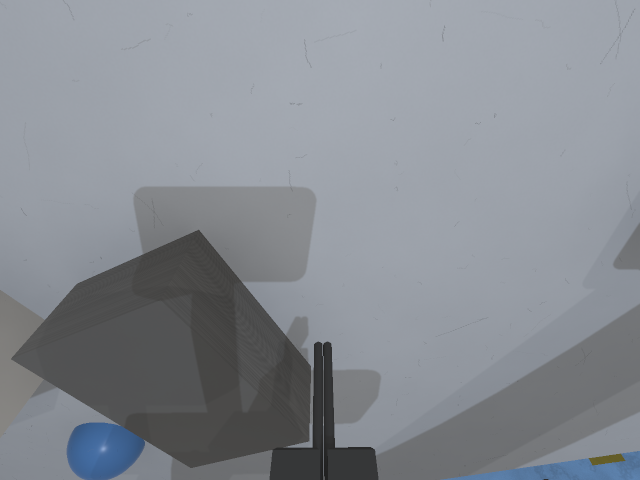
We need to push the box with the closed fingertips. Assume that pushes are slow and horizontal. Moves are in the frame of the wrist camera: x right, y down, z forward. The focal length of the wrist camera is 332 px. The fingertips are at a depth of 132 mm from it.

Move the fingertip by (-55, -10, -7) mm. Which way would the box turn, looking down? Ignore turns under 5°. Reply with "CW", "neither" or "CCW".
CCW
